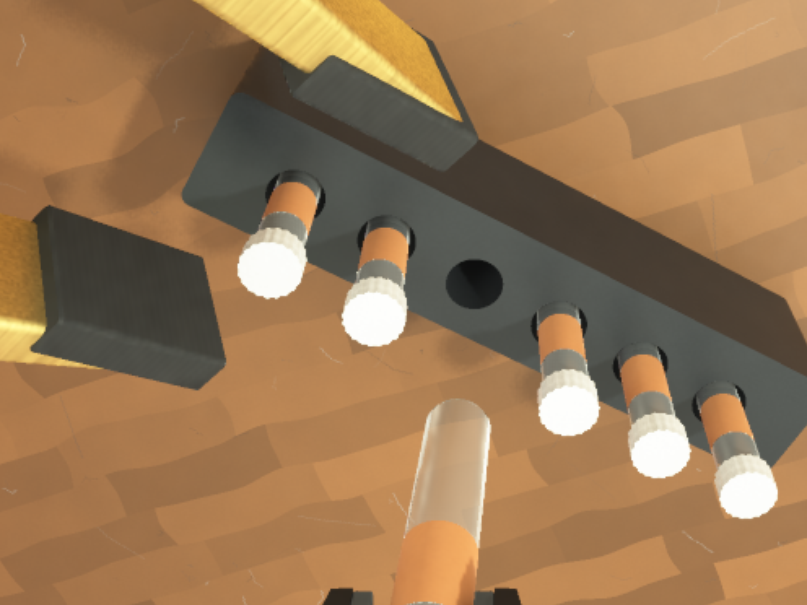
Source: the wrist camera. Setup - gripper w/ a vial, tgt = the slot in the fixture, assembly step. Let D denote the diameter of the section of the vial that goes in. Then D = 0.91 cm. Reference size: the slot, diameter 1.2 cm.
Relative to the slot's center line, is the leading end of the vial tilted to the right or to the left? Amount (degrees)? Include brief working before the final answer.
Leading end at (458, 423)
30 mm back along its center line: (436, 576)
If it were straight, that would be at (453, 585)
The difference has a component of 17.7 px to the left
At about 8.63 px/mm, that's 17.7 / 8.63 = 2.1 mm
Its back end leans asin(2.1 / 30) = 4° that way, so its leading end points to the right
Answer: right, 4°
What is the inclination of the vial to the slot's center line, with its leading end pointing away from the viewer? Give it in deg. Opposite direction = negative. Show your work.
If it were straight, the vial would be seen about 37° from end-on
It's seen about 35° from end-on
Its back end leans 37 - 35 = 2° toward the viewer, so its leading end points away from the viewer
Answer: +2
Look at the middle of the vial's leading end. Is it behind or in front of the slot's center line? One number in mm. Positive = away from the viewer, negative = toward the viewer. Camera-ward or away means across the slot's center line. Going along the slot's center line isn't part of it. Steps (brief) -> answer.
Leading end at (458, 423), slot at (474, 284)
Gap along the axis ≈ 73.0 mm
Pushed straight in, it lands at (465, 196)
Its miss has a component of 87.6 px toward the viewer
Scale that way ≈ 4.3 px/mm
Offset = 87.6 / 4.3 = 20.4 mm
Answer: -20.4
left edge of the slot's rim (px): (445, 283)
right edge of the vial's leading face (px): (487, 425)
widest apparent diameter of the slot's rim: 57 px
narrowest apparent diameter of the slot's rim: 50 px
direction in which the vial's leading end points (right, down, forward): [0.05, -0.35, 0.94]
